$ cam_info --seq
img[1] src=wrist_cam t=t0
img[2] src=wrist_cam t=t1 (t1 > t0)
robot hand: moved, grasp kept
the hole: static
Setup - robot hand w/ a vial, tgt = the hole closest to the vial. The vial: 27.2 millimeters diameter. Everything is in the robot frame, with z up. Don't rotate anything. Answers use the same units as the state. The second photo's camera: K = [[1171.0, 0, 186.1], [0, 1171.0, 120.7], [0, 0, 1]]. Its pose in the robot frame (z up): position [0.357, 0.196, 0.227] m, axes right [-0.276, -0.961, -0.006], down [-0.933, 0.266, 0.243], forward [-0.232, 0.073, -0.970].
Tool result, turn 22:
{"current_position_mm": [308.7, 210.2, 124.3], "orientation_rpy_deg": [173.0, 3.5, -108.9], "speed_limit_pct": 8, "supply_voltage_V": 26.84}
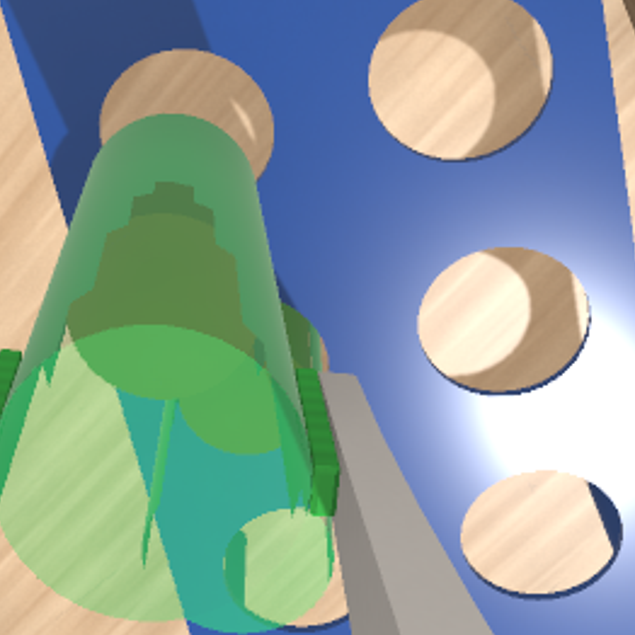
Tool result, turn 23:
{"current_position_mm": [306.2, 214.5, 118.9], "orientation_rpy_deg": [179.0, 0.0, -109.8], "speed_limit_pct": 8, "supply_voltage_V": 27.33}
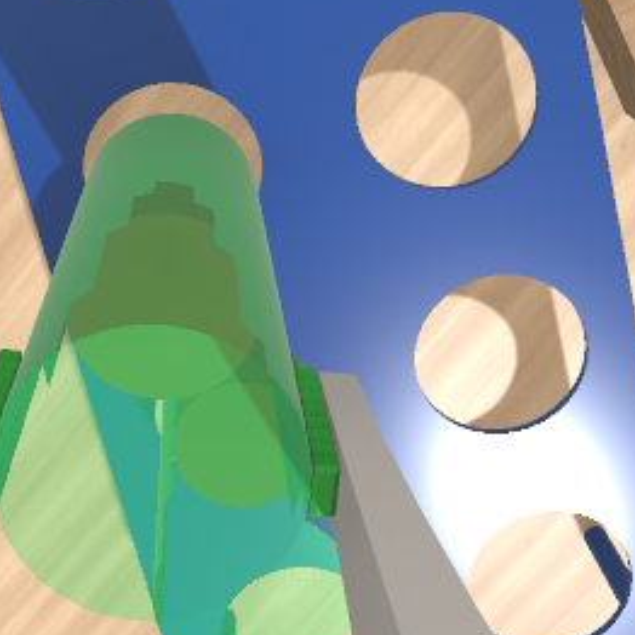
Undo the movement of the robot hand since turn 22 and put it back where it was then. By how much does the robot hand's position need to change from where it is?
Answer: [2.5, -4.3, 5.4]
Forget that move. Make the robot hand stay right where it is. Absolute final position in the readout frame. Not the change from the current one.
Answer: [306.2, 214.5, 118.9]
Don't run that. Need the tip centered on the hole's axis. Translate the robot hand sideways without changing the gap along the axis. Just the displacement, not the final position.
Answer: [1.9, -0.6, 0.0]
